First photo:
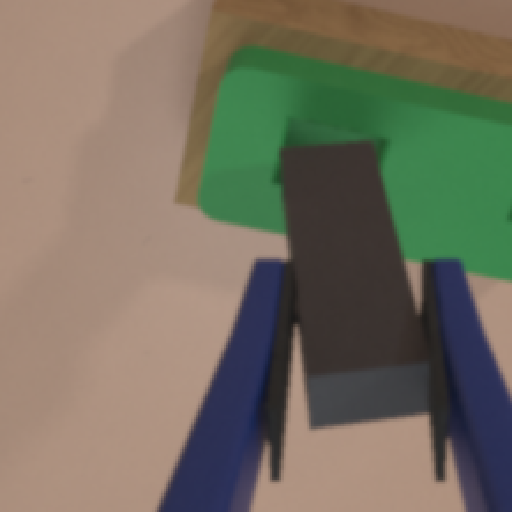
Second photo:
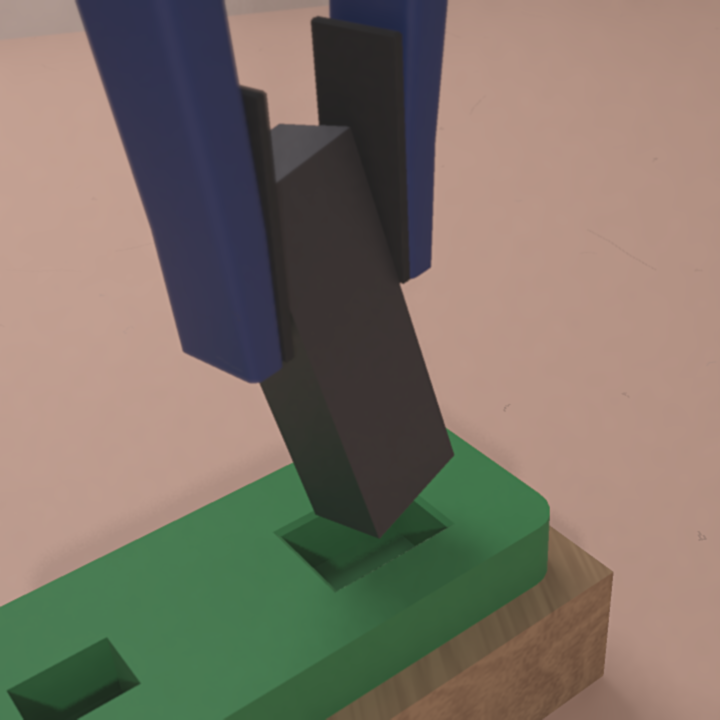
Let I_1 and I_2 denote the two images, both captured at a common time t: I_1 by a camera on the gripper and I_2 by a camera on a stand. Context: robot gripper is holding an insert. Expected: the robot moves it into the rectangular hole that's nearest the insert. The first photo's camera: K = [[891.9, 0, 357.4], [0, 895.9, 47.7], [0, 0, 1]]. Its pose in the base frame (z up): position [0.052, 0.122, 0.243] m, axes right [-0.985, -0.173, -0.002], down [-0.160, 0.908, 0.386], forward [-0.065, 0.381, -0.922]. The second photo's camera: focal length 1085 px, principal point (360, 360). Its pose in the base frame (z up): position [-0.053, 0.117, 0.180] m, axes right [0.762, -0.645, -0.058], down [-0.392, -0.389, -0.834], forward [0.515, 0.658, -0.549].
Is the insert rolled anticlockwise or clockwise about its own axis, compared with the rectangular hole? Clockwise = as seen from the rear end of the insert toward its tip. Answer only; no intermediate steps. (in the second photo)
anticlockwise
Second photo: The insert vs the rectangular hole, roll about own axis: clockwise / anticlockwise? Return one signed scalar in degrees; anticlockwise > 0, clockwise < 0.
14
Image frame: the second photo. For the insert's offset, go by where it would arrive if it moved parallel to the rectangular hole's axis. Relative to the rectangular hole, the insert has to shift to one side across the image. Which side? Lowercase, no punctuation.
left
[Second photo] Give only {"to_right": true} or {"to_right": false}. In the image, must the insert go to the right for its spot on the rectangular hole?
{"to_right": false}
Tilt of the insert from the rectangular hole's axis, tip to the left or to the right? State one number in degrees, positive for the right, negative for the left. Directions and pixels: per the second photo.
13
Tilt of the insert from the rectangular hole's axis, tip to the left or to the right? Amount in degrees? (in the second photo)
right, 13°
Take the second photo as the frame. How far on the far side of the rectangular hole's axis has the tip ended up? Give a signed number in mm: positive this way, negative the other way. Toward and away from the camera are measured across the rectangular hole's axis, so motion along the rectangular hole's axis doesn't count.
-3.2
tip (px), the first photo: (326, 168)
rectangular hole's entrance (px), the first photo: (330, 161)
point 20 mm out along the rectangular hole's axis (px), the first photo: (327, 204)
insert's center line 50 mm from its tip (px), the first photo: (358, 335)
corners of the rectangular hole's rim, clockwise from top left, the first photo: (289, 120), (387, 141), (369, 200), (275, 180)
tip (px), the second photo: (385, 484)
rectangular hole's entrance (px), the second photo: (363, 528)
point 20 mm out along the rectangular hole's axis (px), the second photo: (357, 442)
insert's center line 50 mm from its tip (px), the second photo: (295, 242)
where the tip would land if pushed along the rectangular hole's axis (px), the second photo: (388, 538)
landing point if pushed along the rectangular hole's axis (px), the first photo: (328, 142)
